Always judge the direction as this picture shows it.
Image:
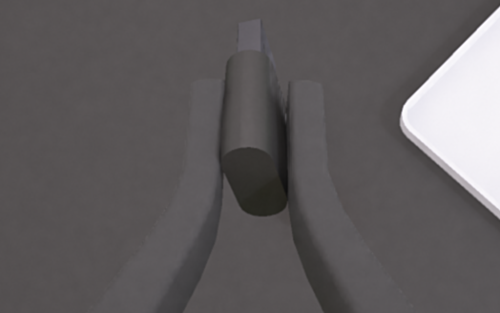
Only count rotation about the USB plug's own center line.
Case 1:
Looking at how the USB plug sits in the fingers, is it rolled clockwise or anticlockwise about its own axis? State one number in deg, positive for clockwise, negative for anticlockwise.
-15

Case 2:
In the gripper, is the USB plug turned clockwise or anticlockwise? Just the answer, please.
anticlockwise
